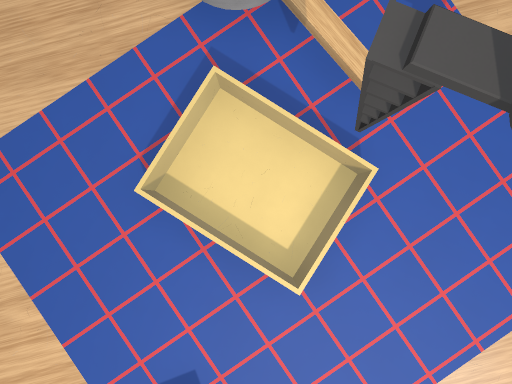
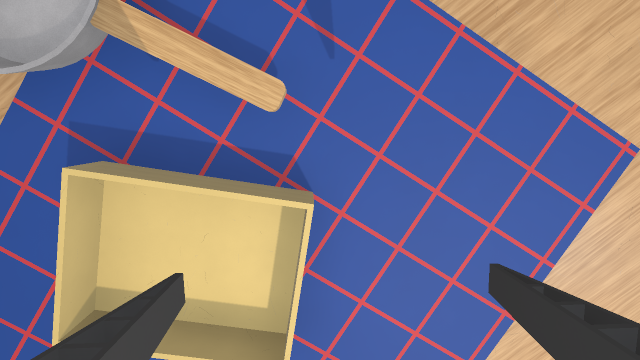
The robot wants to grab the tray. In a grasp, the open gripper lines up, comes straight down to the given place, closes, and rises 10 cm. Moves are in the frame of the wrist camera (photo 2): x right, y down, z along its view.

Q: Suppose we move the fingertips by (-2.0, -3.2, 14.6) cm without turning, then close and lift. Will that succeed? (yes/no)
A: no

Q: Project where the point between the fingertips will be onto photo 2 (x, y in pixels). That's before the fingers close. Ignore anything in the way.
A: (303, 186)

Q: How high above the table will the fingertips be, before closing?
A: 1.0 cm

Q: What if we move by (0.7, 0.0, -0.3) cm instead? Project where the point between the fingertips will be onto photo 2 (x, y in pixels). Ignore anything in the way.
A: (360, 285)

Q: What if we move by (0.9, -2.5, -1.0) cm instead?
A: (368, 215)
